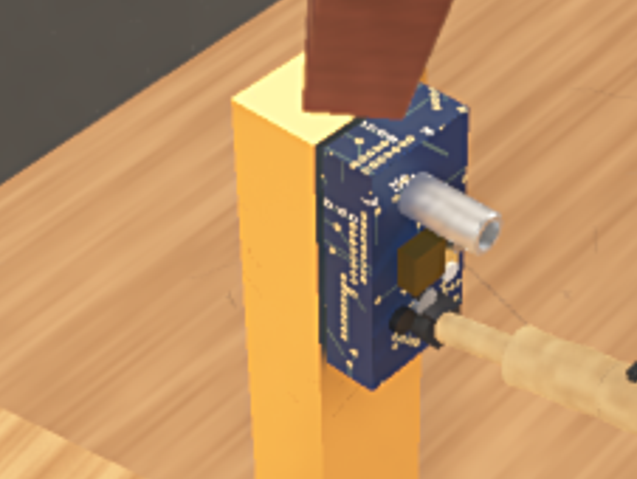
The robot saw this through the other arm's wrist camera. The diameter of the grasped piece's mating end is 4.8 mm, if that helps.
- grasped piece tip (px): [444, 326]
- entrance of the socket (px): [488, 235]
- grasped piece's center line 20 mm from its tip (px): [552, 367]
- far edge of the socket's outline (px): [495, 239]
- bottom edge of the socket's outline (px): [480, 249]
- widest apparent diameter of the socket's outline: 32 px
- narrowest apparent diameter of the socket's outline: 15 px
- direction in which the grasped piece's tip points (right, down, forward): [-0.72, -0.25, 0.64]
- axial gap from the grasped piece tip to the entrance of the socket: 2.8 mm
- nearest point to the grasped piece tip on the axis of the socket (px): [503, 243]
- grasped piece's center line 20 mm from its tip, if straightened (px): [548, 389]
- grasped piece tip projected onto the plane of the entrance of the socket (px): [429, 317]

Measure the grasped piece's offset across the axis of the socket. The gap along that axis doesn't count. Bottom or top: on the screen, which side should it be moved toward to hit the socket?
top

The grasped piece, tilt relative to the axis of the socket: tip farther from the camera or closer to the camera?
farther

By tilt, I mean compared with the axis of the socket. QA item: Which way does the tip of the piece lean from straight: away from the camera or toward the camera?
The tip leans 6° away from the camera.

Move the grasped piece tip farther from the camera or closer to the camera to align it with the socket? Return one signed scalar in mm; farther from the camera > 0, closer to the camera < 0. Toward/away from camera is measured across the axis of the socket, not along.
+3.1

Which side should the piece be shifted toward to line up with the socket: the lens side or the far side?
the far side

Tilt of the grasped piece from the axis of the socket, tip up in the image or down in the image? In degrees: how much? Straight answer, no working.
9° down
